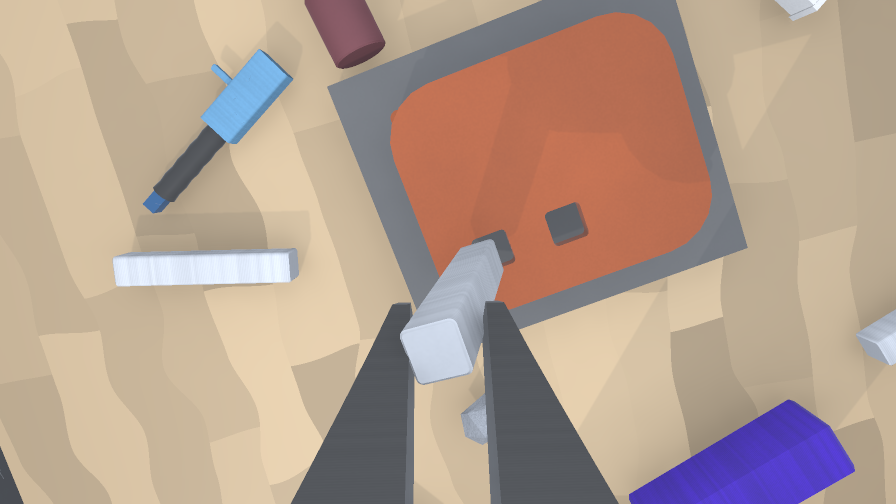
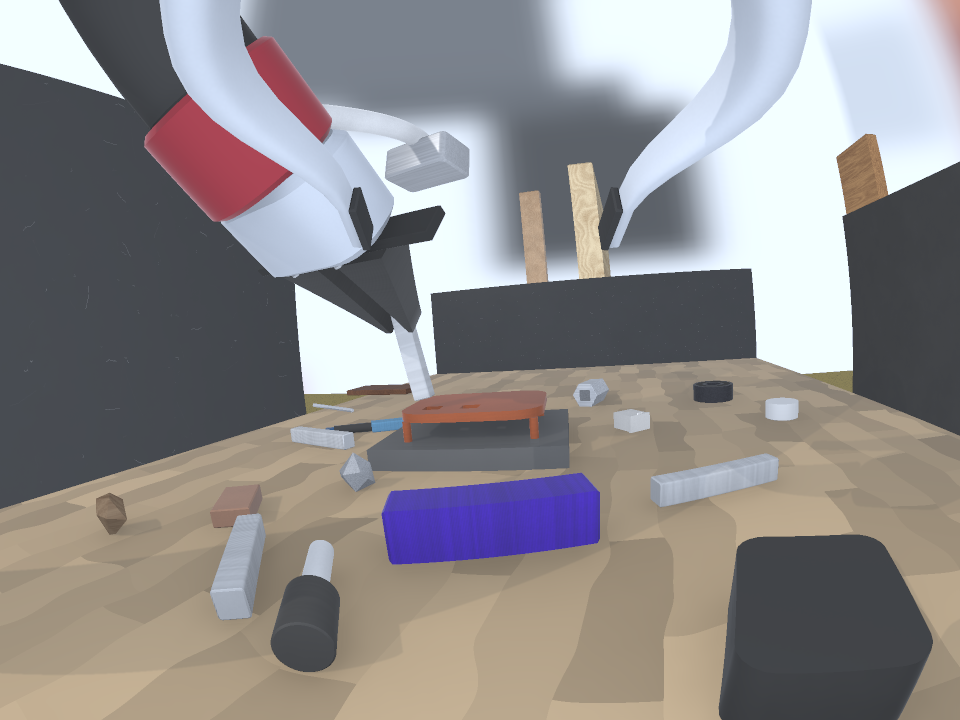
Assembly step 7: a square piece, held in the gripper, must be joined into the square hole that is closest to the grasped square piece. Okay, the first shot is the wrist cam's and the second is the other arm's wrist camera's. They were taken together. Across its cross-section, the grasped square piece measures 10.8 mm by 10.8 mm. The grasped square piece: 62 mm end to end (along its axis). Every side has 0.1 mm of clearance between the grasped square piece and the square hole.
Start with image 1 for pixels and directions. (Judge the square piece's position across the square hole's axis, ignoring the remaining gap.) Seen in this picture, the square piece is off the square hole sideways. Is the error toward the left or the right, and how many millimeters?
Toward the left, 4.0 mm
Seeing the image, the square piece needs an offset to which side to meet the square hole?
The right
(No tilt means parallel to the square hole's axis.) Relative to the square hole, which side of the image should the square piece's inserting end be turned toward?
Left
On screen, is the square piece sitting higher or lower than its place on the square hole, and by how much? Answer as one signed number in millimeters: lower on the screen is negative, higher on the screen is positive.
-1.5 mm
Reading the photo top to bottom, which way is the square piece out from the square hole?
Toward the bottom
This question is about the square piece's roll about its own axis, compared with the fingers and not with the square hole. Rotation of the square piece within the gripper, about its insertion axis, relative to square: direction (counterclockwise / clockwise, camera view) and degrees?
counterclockwise, 19°
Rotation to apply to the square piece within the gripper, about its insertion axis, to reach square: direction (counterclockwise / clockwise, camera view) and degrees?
clockwise, 19°
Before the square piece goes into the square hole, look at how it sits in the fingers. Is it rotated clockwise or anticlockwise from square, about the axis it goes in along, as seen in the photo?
It's rotated anticlockwise from square.
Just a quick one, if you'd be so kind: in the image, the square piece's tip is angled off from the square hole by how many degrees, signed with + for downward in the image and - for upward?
-4°
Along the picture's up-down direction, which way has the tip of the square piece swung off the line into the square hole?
Upward
